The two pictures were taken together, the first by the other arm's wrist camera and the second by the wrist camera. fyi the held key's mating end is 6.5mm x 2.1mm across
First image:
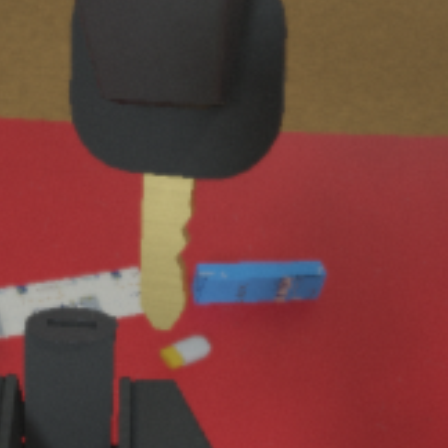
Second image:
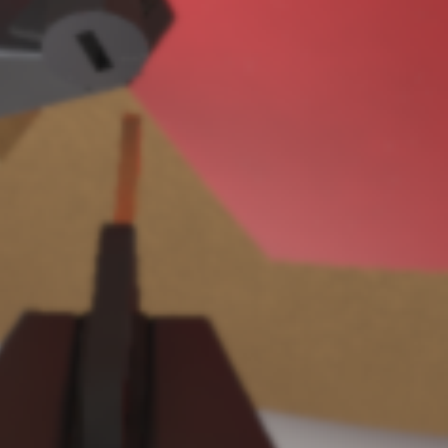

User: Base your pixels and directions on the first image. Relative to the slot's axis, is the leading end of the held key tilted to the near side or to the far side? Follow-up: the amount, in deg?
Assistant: Far side, 3 degrees

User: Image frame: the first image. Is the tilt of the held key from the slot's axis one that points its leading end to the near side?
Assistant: No

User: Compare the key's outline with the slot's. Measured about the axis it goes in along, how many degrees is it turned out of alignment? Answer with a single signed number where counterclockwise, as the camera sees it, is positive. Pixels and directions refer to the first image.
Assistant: -20 degrees

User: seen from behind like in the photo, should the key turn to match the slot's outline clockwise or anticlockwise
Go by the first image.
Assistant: anticlockwise

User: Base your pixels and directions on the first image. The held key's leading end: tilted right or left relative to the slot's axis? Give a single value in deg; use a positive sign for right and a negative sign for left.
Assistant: 0
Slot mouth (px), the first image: x=71, y=323
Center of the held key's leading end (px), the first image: x=164, y=326
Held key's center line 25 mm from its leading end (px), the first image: x=172, y=143
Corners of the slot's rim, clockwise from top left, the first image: x=47, y=319, x=97, y=321, x=96, y=328, x=45, y=325
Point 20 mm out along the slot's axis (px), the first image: x=73, y=179
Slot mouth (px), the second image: x=94, y=51
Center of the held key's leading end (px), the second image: x=133, y=118
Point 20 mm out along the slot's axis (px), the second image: x=88, y=187
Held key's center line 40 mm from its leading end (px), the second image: x=113, y=417
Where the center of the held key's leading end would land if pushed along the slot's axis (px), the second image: x=133, y=116
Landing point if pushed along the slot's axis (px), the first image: x=164, y=327

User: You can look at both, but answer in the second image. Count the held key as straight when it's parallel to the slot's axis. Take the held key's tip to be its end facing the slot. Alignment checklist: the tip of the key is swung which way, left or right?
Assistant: right

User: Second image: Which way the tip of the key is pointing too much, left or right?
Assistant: It points too much to the right.
